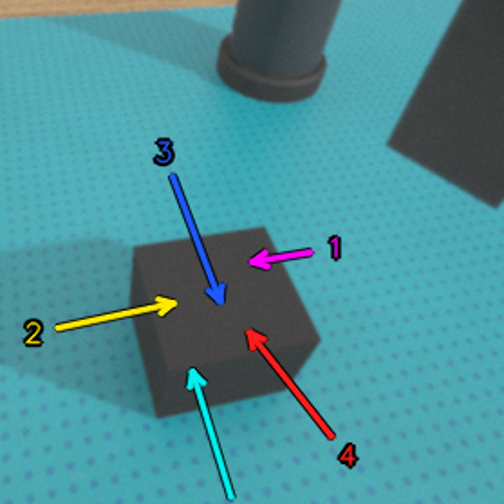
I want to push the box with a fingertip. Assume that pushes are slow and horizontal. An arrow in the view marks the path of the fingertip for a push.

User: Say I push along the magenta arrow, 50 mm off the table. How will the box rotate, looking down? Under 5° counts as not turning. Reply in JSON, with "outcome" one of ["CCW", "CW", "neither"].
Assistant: {"outcome": "CCW"}

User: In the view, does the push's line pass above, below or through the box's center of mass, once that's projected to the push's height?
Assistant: Above it

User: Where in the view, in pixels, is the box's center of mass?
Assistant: (211, 320)

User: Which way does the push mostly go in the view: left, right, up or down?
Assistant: left
